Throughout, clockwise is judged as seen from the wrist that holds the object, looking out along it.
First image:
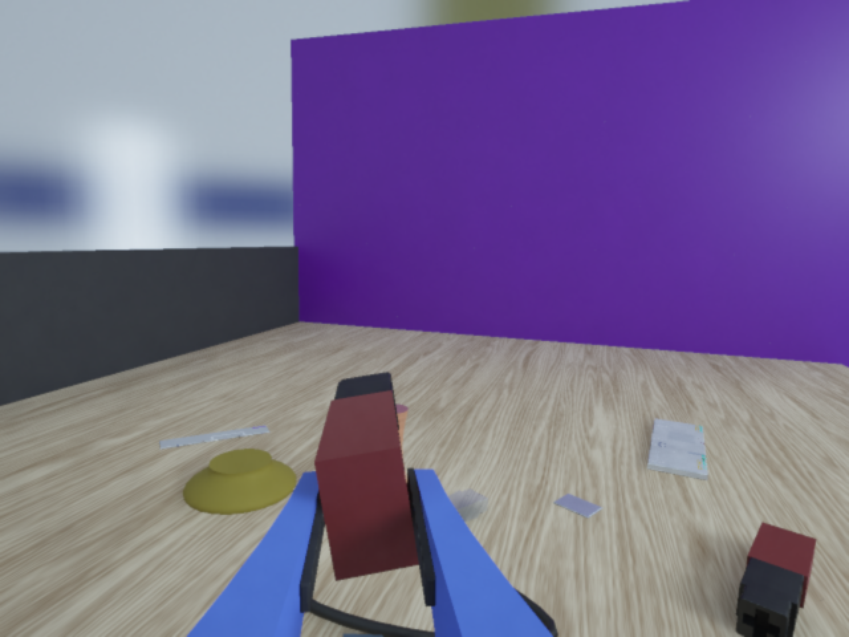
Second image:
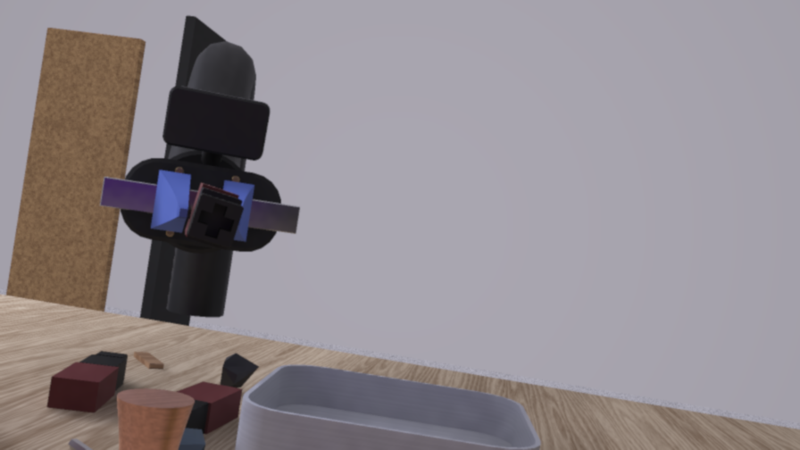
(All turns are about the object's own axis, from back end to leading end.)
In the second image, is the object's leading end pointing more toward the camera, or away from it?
Toward

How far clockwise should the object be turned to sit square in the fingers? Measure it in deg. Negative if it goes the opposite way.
9.3
